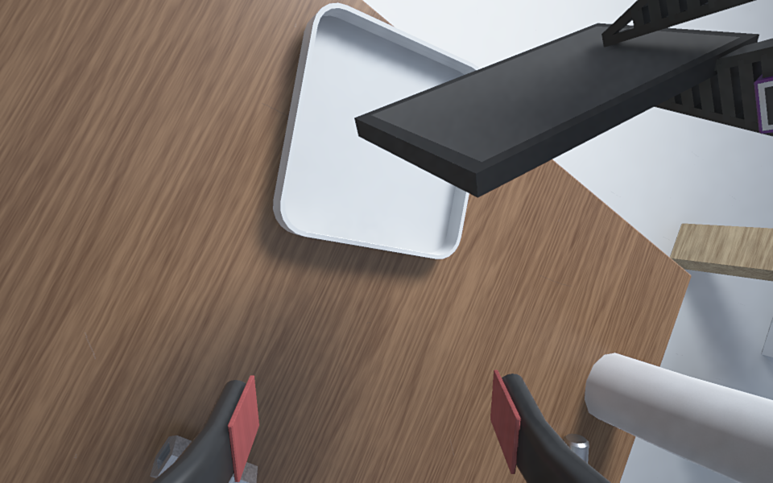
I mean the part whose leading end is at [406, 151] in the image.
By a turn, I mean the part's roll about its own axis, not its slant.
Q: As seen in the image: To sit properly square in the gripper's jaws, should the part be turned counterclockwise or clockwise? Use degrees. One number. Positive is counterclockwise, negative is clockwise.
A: 20

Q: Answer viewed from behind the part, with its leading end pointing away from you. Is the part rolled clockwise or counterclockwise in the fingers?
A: counterclockwise

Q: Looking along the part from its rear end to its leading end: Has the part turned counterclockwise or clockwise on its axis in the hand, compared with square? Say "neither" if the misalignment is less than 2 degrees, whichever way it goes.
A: counterclockwise
